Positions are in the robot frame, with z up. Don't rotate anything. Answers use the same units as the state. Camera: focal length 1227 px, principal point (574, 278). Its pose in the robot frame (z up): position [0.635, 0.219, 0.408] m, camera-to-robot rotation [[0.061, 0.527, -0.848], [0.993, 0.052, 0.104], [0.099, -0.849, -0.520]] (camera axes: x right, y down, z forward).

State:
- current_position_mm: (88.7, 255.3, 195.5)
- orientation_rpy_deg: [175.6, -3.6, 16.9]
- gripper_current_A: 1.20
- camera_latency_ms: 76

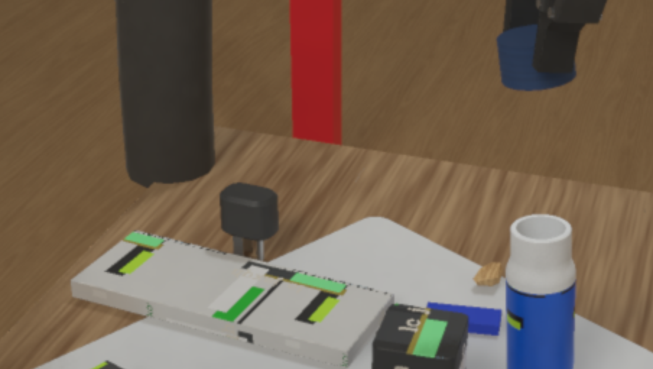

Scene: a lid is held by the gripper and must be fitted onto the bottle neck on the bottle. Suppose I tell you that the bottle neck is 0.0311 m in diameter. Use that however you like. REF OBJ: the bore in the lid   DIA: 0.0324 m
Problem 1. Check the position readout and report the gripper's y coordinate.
255.3 mm

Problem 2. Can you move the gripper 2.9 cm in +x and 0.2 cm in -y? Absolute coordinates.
(117.7, 253.3, 195.5)
